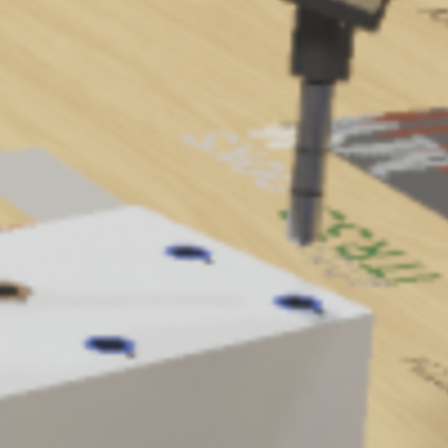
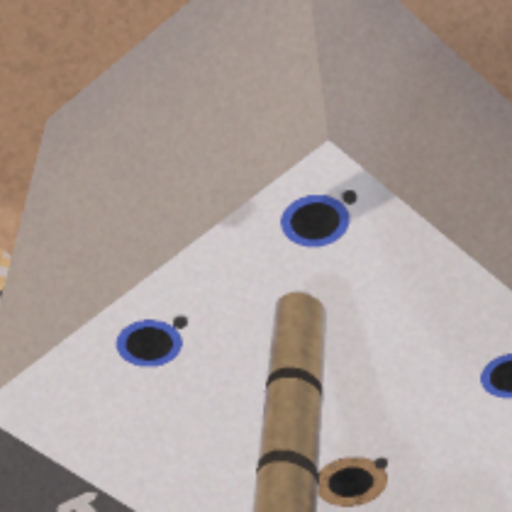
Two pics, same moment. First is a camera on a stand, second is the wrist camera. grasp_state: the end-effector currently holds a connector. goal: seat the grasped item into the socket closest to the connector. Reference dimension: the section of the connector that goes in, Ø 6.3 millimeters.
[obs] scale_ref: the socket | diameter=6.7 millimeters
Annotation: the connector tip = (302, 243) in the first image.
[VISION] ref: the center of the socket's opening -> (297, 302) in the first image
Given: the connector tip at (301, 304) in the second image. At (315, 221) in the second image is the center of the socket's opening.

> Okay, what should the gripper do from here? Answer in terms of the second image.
Swing the connector's rear end 9 degrees right and 2 degrees farther from the camera, pivoting on its tip. Move the connector 3 mm right. Then guide it straight in.

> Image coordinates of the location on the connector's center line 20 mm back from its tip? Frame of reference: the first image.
(313, 133)

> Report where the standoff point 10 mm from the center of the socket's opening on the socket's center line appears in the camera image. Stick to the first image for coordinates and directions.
(301, 249)

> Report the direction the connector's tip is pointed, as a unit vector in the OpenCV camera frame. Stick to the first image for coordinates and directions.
[-0.10, 0.99, 0.09]

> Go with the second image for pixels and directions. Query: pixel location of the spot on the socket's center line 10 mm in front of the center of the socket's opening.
(323, 300)

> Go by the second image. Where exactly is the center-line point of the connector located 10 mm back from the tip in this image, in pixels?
(293, 399)

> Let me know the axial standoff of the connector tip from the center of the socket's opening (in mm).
10

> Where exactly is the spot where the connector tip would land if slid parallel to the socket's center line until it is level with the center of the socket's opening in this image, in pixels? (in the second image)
(295, 221)

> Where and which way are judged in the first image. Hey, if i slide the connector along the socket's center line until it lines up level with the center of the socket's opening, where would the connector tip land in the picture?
(298, 297)
